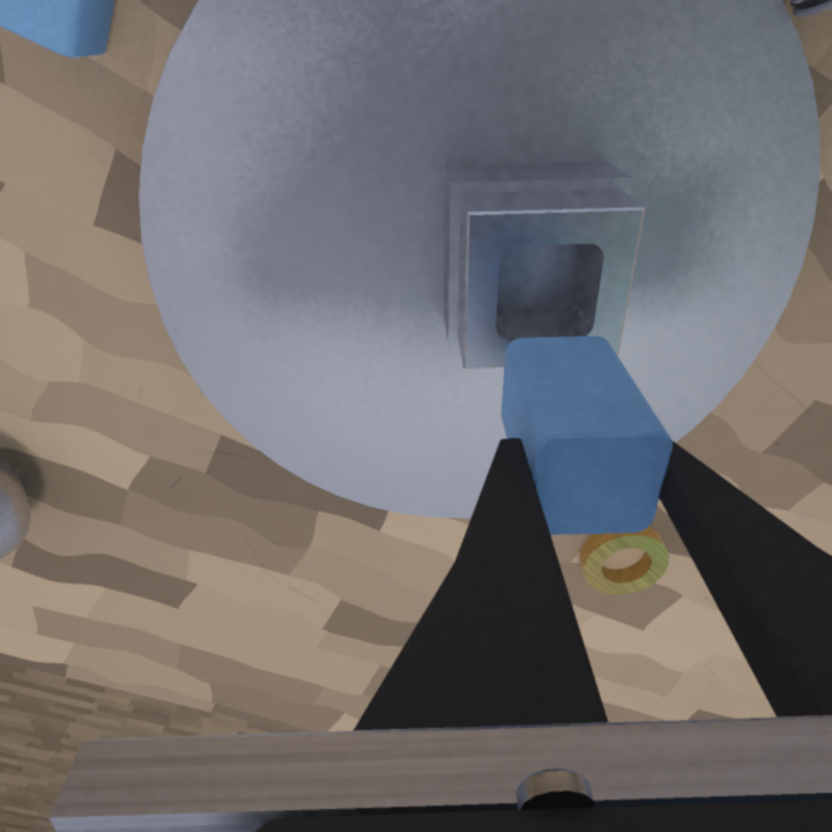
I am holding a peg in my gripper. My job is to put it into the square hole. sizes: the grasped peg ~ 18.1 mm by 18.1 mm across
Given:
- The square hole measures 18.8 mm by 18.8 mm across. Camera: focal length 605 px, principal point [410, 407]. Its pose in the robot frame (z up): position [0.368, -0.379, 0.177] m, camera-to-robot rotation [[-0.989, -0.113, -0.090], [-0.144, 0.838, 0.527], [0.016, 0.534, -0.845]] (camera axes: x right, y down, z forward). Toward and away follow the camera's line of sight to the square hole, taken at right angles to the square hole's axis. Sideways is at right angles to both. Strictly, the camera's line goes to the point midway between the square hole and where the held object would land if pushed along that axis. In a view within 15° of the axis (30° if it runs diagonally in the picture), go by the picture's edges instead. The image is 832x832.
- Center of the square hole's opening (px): [548, 294]
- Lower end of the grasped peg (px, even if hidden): [553, 381]
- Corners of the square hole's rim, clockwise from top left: [500, 246], [606, 243], [591, 338], [495, 341]
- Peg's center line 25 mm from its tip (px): [589, 467]
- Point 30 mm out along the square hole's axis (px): [591, 373]
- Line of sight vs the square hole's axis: 25°
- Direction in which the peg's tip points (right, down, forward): [-0.01, -0.53, 0.85]
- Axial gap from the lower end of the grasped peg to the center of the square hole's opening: 11.7 mm
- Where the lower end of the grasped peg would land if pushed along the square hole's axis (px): [540, 351]
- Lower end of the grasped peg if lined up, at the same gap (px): [562, 320]
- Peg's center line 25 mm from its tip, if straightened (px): [590, 467]

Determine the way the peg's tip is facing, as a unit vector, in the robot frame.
[0.00, 0.00, -1.00]

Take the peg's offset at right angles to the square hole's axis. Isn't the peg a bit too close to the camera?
No

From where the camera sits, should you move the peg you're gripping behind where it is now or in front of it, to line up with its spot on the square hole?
In front

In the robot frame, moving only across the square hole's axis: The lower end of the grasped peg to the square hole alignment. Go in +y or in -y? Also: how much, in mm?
-y, 11.8 mm

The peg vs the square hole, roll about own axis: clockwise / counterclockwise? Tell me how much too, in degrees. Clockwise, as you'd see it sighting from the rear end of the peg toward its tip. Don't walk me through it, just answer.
0°

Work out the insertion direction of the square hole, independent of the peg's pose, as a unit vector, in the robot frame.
[0.00, 0.00, -1.00]
